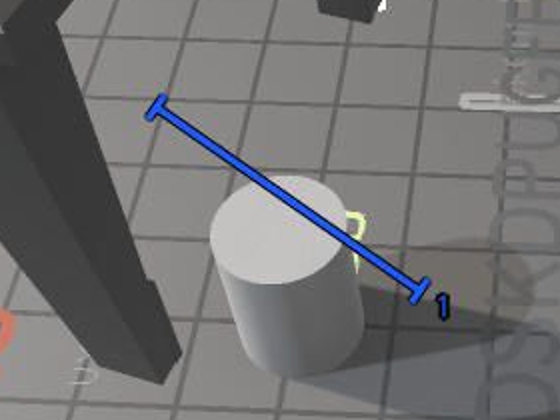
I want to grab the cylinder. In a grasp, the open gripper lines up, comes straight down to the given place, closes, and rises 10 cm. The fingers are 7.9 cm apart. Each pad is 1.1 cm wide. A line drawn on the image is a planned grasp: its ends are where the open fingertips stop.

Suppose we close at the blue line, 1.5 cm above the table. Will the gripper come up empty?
Yes.
